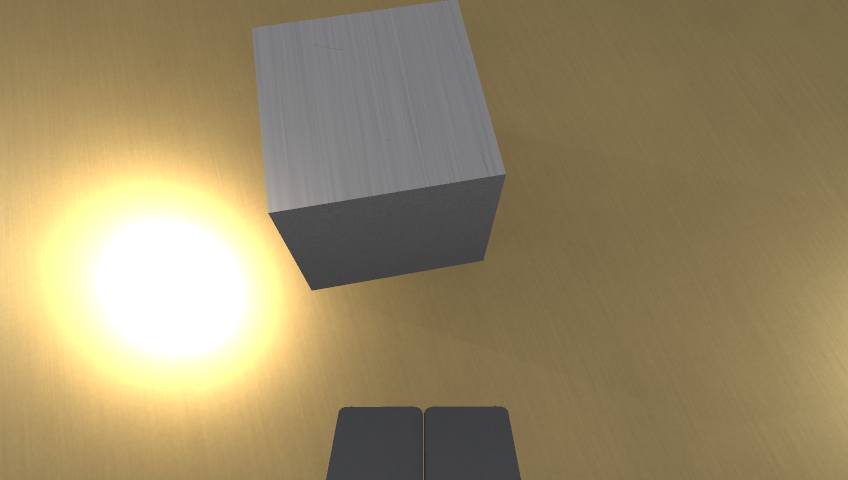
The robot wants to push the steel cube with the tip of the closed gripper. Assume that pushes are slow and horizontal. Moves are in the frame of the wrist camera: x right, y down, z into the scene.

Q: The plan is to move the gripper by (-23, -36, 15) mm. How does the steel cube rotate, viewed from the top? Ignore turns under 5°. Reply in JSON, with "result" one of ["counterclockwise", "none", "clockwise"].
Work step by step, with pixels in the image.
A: The push goes from (423, 420) to (300, 200).
In the image, it goes mostly up.
The center of mass is at (379, 155). Projected to the push's height, it's at (380, 167).
The push's line passes left of the center of mass.
Pushing up, left of the center of mass, turns it clockwise.
Answer: {"result": "clockwise"}

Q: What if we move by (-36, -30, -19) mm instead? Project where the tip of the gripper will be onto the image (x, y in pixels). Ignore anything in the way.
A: (136, 224)
